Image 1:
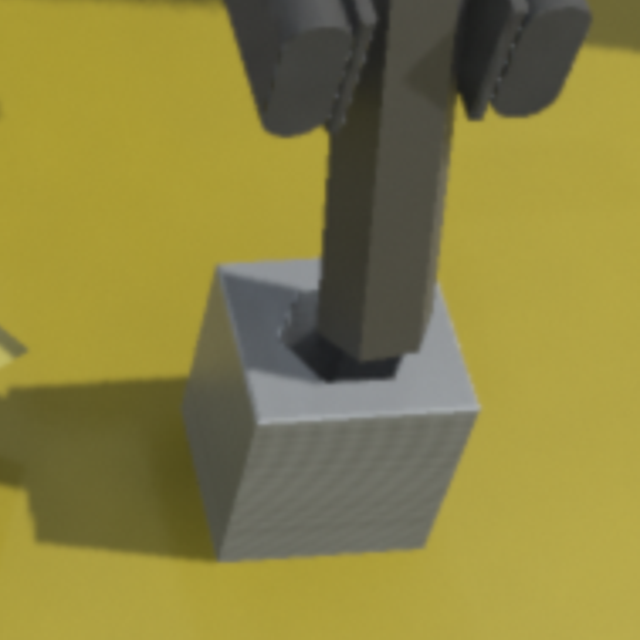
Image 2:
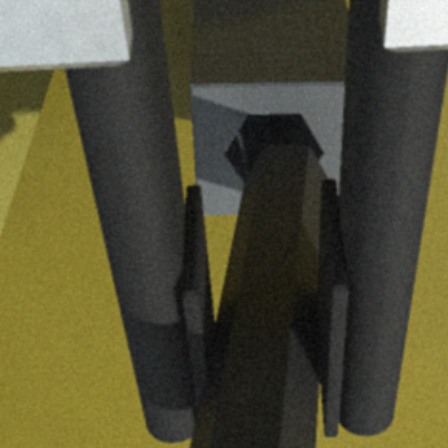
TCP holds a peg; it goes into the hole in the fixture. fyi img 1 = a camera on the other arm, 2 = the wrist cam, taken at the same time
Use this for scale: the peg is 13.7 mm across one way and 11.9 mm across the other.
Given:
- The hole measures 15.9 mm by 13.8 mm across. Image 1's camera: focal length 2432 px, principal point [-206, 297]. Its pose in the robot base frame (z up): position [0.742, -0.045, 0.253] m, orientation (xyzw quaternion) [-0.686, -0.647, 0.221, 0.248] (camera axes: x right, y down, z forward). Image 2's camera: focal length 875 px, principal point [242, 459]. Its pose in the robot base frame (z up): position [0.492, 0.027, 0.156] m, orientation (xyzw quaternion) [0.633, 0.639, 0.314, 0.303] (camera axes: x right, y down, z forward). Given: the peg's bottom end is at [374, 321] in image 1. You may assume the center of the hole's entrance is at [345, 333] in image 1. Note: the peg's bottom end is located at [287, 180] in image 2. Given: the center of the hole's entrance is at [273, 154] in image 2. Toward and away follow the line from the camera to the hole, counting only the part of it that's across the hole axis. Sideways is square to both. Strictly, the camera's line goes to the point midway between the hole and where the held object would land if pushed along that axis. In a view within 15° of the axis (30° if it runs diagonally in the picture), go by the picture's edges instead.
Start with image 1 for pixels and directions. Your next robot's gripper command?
Swing the peg's tail end 9.1 degrees right and 4.6 degrees towards the camera, pivoting on its leading end. Roll it 2.0 degrees clockwise, as seen from its tail end. Move the peg 2.7 mm left and 0.8 mm away from the camera. Then slide it straight in.
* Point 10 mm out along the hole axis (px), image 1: [362, 279]
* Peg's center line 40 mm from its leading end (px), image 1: [399, 47]
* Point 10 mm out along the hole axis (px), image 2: [276, 191]
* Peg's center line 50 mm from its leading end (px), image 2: [262, 372]
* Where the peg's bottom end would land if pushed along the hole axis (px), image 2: [286, 164]
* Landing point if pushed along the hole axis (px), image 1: [366, 345]
